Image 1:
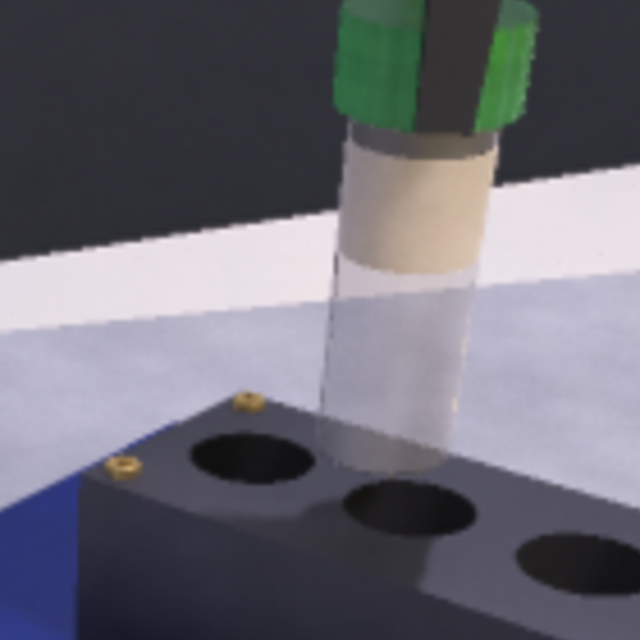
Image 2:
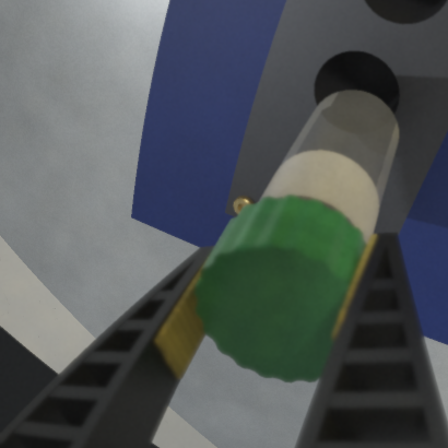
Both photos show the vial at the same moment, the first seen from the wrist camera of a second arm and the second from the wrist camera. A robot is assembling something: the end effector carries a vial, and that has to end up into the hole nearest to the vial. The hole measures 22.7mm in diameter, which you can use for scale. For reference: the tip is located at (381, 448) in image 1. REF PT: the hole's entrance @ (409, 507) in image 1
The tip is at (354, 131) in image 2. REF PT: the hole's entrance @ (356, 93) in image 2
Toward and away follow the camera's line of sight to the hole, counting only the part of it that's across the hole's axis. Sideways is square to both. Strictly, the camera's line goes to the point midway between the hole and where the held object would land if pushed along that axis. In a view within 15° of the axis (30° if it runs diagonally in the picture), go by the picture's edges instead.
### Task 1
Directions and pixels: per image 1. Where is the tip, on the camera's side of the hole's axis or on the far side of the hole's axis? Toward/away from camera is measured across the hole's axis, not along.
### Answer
Camera's side
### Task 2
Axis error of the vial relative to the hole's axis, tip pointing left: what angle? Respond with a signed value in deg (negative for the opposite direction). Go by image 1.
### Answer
0
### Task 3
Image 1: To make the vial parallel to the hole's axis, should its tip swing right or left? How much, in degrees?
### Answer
0°
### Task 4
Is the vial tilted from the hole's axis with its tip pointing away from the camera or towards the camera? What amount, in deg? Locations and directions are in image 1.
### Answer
3° away
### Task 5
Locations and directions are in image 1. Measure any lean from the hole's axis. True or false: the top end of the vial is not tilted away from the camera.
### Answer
True
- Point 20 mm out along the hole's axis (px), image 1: (425, 396)
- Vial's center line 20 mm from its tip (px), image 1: (396, 334)
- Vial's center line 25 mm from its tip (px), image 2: (332, 180)
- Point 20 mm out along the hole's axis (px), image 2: (335, 124)
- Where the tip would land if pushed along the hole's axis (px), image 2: (364, 114)
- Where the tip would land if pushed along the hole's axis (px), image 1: (374, 508)
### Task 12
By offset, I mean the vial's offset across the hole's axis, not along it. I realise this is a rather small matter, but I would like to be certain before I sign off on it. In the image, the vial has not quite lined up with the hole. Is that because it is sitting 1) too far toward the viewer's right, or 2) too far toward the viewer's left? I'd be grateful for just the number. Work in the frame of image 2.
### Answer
1
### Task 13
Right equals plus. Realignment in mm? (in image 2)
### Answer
-4.8 mm
